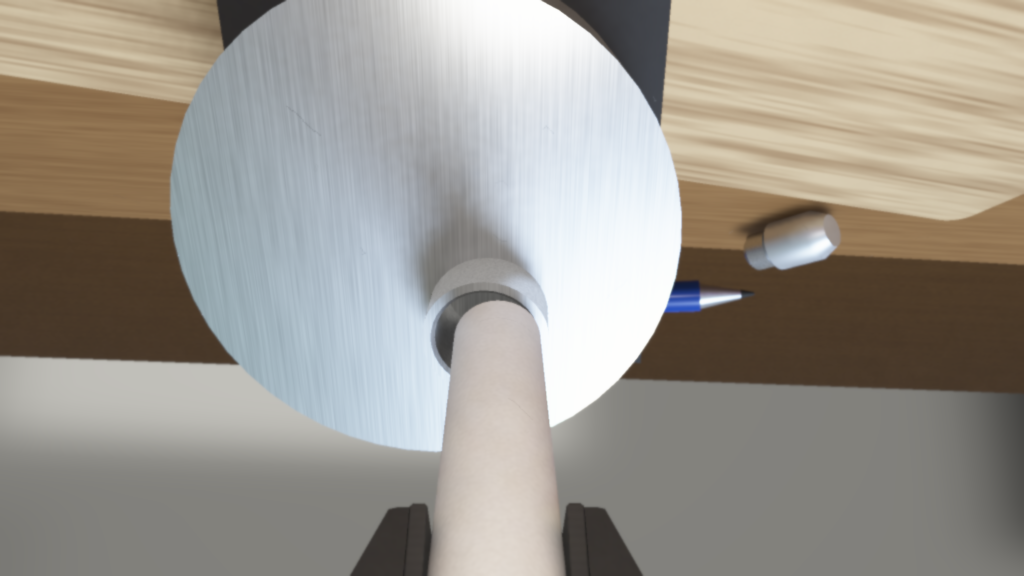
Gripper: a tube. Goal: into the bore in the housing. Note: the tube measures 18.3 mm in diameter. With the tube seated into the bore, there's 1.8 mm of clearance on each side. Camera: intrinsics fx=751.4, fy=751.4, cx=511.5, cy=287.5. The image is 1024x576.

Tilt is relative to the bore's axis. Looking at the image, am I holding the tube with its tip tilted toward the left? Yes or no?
Yes
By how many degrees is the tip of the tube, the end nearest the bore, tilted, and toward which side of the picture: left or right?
2° to the left
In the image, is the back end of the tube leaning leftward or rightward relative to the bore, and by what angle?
Rightward, 2°
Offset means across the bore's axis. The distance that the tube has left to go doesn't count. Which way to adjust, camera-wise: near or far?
Far.
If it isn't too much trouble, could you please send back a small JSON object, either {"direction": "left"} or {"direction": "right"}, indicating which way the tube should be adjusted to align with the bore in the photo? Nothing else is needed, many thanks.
{"direction": "left"}
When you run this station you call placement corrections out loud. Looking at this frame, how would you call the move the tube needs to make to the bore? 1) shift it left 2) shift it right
1
